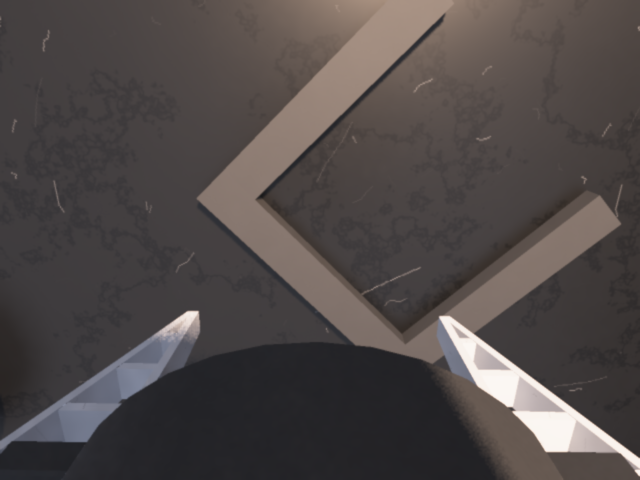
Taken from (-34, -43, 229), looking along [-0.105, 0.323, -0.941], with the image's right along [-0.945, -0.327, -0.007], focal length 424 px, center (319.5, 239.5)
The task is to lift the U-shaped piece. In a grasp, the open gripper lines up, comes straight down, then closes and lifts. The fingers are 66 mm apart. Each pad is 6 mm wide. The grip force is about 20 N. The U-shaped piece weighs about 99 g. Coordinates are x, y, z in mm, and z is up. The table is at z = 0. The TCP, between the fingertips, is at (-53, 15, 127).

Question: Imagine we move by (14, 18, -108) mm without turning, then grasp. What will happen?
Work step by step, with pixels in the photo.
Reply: Open fingertips: (222, 234) and (347, 236)
Their height above the table: 18 mm
Way in: clear.
Between the pads: nothing. They close 7 mm short of it.
Answer: The fingers miss it, and close on air.
